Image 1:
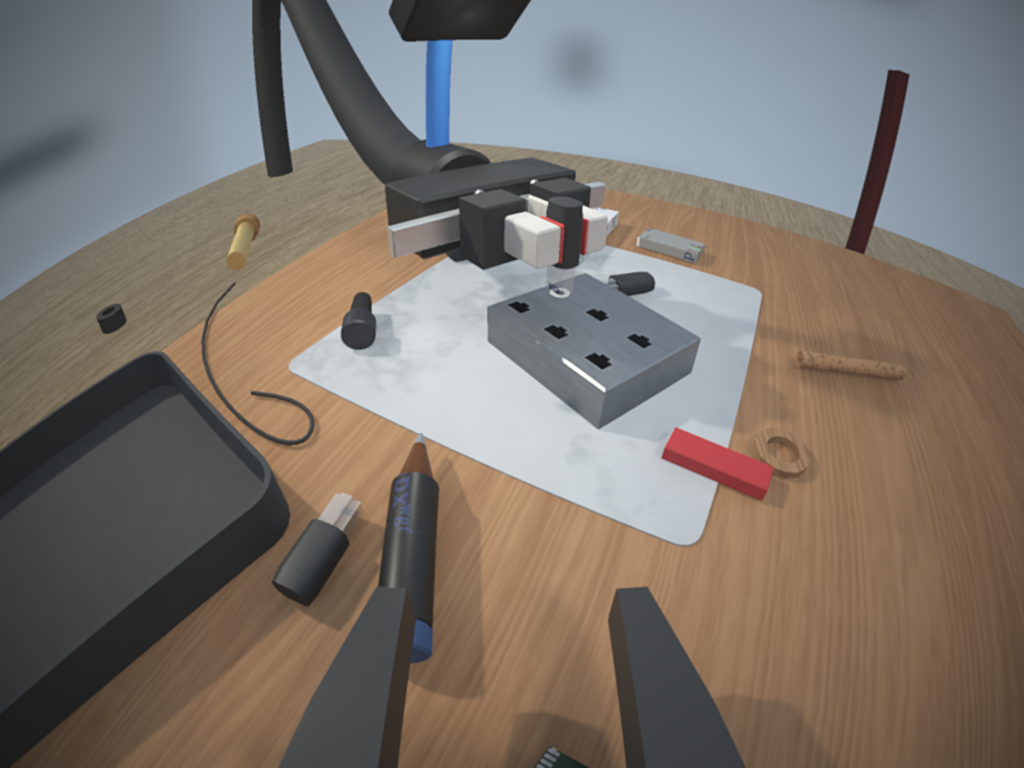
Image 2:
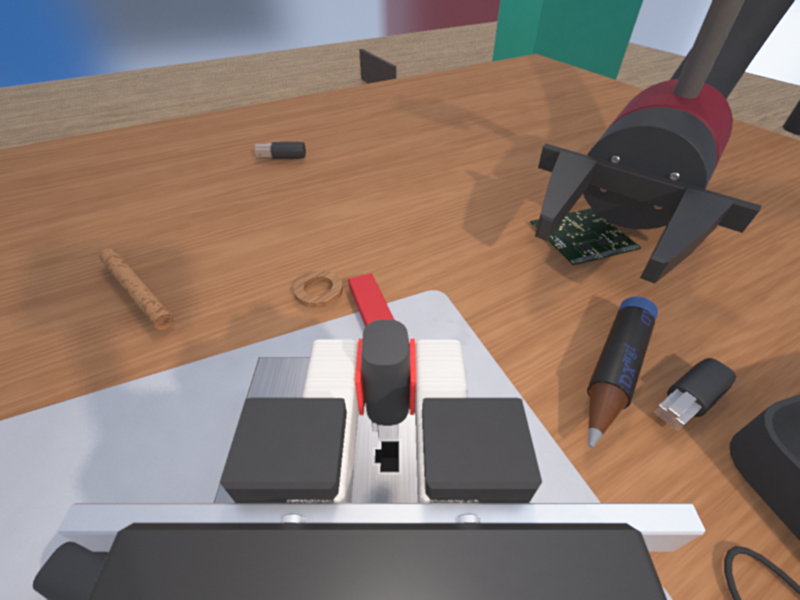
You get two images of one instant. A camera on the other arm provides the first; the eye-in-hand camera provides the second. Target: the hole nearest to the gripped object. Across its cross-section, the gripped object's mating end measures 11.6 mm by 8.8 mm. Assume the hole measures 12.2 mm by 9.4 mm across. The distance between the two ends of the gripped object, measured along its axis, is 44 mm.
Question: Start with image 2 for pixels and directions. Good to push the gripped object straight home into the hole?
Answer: Yes. It's lined up and straight, so push it straight in.
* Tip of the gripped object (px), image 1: [559, 290]
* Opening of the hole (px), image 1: [555, 332]
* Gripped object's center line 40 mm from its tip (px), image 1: [564, 210]
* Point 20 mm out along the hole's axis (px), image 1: [558, 296]
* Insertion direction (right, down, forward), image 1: [-0.02, 0.78, 0.63]
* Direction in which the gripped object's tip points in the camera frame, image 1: [-0.02, 0.78, 0.62]
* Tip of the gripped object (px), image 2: [389, 425]
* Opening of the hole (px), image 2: [390, 456]
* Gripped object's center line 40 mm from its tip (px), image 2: [385, 351]
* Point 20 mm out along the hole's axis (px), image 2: [389, 430]
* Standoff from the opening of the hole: 23.4 mm
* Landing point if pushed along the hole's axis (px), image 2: [390, 456]
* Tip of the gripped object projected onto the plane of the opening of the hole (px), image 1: [555, 332]
